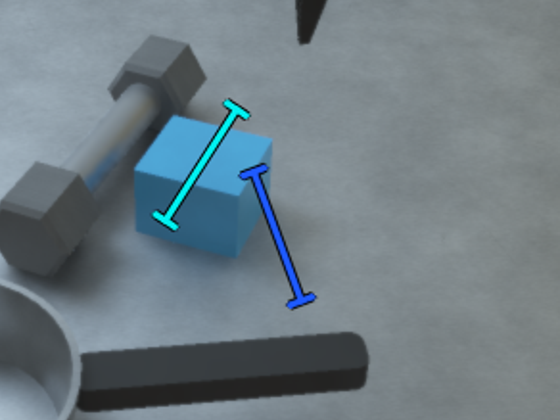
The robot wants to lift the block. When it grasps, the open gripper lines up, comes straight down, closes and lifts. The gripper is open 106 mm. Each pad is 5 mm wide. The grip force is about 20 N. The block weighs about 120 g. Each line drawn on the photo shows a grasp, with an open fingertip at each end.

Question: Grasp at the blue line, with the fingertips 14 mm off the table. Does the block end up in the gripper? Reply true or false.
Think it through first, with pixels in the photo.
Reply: Open fingertips: [253, 171] and [301, 300]
Way in: clear.
The fingers overlap it by 29 mm from their tips.
They only catch its edge, so the first finger pushes it aside.
Answer: false
